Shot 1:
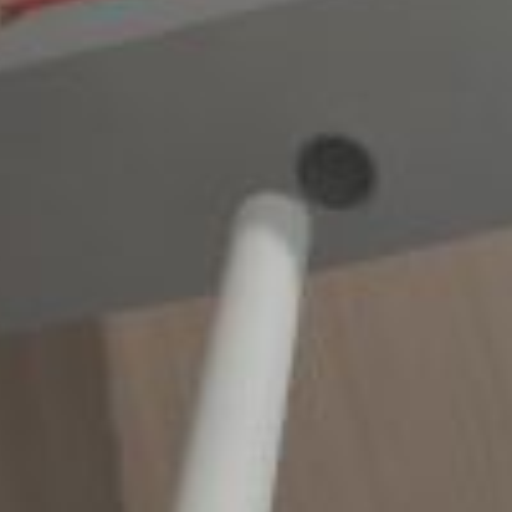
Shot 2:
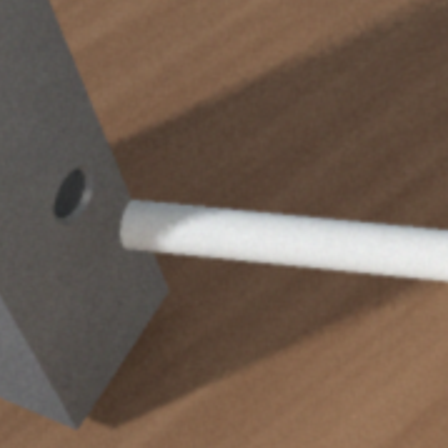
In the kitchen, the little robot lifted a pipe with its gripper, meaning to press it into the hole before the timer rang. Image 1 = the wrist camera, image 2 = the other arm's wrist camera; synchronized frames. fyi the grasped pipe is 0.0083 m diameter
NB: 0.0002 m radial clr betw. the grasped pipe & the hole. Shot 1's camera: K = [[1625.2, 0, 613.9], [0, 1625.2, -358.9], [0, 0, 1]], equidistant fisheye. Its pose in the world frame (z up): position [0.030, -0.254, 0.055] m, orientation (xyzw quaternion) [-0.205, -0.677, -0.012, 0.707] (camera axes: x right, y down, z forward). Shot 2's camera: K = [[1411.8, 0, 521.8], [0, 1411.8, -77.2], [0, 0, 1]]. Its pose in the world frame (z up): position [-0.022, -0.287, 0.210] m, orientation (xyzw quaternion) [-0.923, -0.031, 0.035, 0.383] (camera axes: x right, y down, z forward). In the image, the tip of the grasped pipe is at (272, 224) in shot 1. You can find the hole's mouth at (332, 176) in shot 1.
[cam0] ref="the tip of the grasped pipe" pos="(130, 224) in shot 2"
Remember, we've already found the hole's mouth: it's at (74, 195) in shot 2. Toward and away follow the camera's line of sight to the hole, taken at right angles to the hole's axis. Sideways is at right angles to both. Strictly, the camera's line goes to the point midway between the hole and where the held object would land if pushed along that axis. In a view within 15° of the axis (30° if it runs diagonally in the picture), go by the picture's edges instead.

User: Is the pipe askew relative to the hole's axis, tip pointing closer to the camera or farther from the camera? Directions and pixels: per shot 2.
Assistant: closer
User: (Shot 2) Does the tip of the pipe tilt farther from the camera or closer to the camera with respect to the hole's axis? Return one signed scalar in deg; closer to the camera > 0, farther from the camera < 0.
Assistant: 6
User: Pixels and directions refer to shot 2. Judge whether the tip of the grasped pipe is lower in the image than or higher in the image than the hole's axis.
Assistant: lower
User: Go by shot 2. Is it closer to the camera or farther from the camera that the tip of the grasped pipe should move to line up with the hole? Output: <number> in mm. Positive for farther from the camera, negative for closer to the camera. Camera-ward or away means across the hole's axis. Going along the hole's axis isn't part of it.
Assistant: -5.6
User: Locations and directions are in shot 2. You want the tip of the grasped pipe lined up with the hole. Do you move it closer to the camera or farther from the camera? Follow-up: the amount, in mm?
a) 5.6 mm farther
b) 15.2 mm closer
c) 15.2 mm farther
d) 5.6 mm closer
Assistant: d
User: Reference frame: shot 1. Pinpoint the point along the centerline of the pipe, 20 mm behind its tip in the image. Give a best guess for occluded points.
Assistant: (251, 337)
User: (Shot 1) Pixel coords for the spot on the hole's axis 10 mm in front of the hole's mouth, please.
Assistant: (316, 206)
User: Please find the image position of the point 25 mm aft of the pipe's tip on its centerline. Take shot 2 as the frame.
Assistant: (269, 238)
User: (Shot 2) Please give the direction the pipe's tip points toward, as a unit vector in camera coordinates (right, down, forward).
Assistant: [-0.99, -0.06, 0.14]
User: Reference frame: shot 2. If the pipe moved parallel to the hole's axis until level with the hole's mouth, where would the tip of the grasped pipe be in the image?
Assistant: (86, 208)
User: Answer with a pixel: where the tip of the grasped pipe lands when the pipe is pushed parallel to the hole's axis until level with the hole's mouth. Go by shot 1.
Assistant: (289, 196)
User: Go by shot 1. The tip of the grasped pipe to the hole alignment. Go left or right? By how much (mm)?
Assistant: 3.1 mm right
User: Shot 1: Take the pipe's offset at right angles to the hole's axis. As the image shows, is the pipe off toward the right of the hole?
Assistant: No
